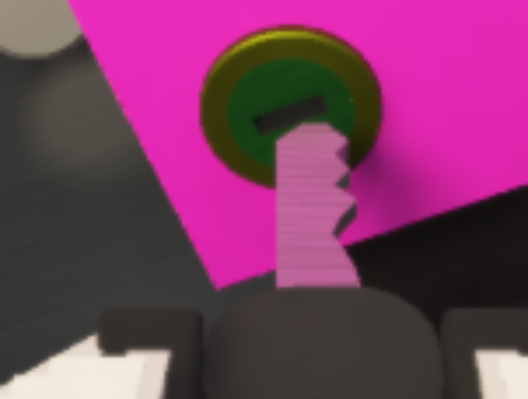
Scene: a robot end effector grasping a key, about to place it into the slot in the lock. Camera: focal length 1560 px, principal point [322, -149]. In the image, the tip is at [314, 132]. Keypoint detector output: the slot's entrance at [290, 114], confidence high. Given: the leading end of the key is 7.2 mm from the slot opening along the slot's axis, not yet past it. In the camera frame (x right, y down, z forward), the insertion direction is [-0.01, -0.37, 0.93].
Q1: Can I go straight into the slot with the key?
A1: Not yet. Swing the key's back end 2.6° towards the camera, pivoting on its tip. Twist it 21.9° counterclockwise, as seen from its back end. Shift the key 2.5 mm left and 2.4 mm away from the camera. Then push it straight in.
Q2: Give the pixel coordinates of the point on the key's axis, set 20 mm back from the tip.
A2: [318, 260]
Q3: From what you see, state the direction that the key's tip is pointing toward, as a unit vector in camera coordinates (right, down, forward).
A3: [-0.03, -0.41, 0.91]
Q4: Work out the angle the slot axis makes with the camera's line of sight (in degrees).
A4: 31.3
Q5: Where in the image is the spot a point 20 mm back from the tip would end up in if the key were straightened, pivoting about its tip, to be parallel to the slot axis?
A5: [314, 252]
